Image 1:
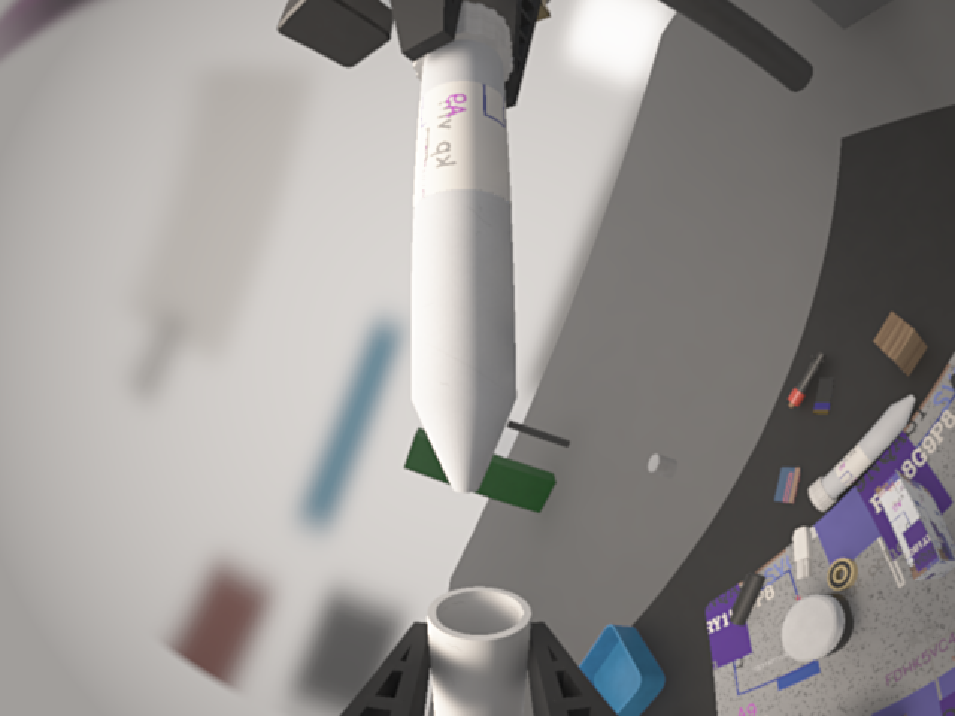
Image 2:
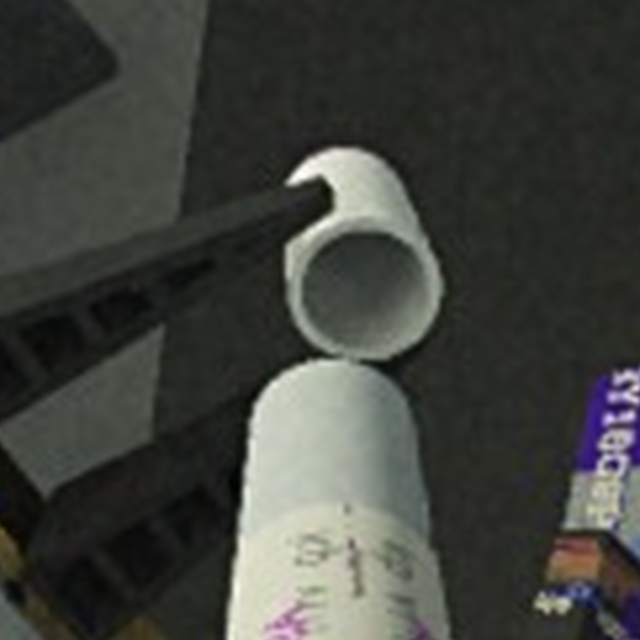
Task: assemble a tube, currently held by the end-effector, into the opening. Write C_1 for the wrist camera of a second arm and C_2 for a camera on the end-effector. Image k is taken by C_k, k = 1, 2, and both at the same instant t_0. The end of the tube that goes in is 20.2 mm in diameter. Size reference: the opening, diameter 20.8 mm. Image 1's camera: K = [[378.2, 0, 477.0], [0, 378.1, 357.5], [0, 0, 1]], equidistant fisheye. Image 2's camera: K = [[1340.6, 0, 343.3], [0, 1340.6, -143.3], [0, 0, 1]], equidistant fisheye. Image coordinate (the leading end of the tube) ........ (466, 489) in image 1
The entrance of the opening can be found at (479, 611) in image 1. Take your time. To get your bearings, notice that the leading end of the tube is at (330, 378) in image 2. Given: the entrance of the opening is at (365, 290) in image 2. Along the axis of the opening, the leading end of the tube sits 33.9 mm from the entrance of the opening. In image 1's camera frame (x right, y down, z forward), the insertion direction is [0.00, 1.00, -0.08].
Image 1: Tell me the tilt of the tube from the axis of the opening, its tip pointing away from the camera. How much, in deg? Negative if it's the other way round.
2

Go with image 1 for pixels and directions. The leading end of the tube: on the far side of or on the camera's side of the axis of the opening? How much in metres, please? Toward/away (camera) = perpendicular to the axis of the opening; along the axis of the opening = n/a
Camera's side, 0.0069 m

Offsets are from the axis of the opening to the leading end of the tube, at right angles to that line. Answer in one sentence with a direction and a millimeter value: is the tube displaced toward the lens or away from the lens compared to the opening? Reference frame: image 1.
It is displaced 6.9 mm toward the lens.

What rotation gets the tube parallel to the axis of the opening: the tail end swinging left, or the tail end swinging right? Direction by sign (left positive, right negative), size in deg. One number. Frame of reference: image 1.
-1
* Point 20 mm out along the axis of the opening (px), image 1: (479, 538)
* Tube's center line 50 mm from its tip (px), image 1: (462, 240)
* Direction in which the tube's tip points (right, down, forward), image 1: [0.01, 1.00, -0.04]
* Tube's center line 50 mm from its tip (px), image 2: (336, 559)
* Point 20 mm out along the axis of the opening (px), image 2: (375, 331)
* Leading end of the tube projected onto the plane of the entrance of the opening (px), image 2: (319, 301)
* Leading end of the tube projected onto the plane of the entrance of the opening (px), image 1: (467, 627)
